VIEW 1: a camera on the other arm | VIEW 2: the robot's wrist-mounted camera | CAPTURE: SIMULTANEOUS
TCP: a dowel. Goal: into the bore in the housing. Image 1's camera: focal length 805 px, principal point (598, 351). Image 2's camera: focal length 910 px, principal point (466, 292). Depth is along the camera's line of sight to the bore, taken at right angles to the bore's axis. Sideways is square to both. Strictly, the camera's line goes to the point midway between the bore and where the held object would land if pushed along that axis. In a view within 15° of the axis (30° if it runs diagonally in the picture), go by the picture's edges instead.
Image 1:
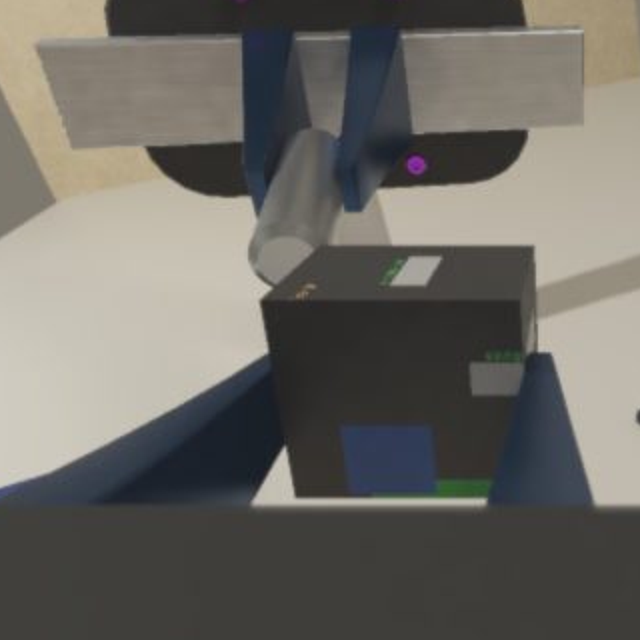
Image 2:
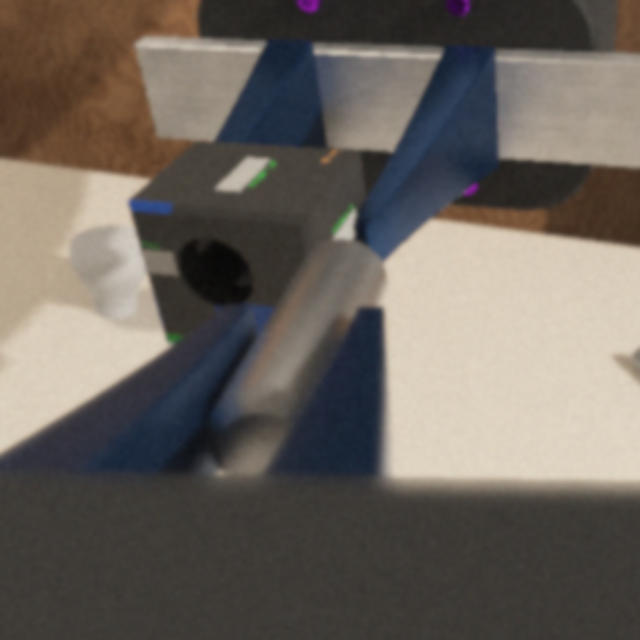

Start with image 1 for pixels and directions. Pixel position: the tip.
(289, 263)
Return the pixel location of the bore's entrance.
(449, 316)
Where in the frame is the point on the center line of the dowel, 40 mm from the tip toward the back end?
(314, 165)
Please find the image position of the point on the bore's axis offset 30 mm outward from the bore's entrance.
(477, 255)
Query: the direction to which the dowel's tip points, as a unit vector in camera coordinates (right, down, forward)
[0.19, 0.56, -0.81]
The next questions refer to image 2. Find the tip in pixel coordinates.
(346, 275)
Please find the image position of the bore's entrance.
(215, 273)
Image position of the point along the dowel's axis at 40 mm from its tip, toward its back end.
(276, 426)
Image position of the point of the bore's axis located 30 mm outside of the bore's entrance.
(108, 396)
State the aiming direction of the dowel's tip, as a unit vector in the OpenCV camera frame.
[0.05, -0.39, 0.92]
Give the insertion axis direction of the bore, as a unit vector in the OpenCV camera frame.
[0.24, -0.54, 0.81]
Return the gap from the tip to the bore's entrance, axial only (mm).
6.2 mm
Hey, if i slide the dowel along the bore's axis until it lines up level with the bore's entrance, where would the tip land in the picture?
(360, 252)
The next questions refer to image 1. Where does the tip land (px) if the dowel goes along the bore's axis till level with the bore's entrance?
(273, 276)
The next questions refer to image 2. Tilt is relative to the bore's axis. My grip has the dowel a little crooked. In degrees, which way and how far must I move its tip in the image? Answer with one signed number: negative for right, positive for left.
-2°
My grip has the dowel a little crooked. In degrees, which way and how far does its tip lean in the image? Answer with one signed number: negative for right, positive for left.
2°
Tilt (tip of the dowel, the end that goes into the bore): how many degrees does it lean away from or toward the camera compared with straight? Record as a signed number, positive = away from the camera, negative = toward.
15°
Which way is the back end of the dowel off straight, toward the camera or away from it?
Toward the camera, by 15°.
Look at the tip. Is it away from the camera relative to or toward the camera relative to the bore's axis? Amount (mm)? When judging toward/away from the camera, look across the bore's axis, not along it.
Toward, 20.3 mm
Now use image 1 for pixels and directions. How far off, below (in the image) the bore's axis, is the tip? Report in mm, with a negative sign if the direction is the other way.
-6.1
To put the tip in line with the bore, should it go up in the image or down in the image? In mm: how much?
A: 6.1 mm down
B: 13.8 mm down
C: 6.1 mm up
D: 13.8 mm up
A
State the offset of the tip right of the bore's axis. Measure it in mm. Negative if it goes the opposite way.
-24.6
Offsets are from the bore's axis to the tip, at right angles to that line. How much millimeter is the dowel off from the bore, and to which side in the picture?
24.6 mm to the left
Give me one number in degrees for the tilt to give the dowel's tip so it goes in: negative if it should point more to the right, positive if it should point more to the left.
+11°
